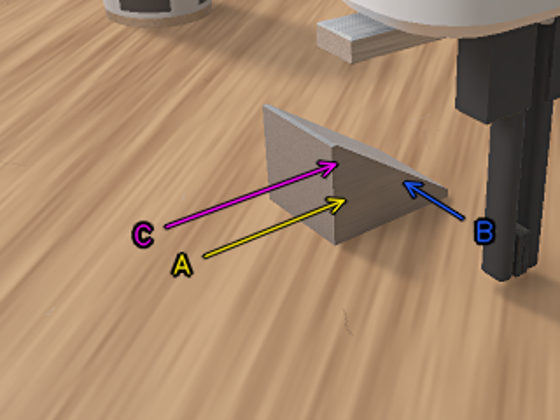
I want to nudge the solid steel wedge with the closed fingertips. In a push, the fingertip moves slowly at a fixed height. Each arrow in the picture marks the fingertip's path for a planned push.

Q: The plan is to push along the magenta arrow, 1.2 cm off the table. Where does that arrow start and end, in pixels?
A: From (166, 226) to (334, 164)

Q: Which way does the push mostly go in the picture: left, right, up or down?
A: right

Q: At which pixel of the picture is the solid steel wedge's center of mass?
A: (342, 172)

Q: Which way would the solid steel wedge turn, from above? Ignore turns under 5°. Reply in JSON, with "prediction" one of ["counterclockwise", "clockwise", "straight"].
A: {"prediction": "clockwise"}
